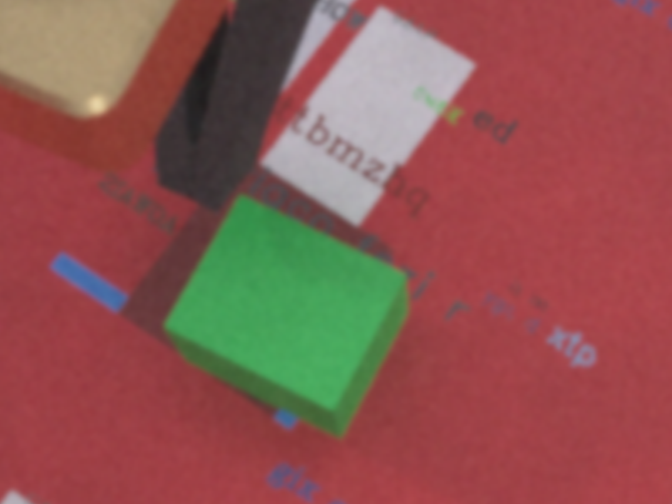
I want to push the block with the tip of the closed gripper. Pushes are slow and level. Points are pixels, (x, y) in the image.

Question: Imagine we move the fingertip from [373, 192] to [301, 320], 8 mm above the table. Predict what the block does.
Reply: It slides along with almost no turn.
